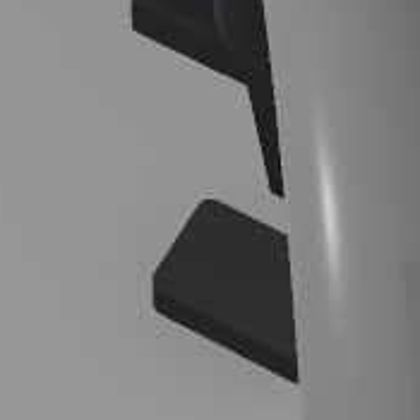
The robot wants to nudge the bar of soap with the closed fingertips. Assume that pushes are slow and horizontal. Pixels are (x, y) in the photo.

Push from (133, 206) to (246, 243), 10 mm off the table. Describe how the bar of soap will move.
It slides, and turns clockwise by about 20° (seen from above).
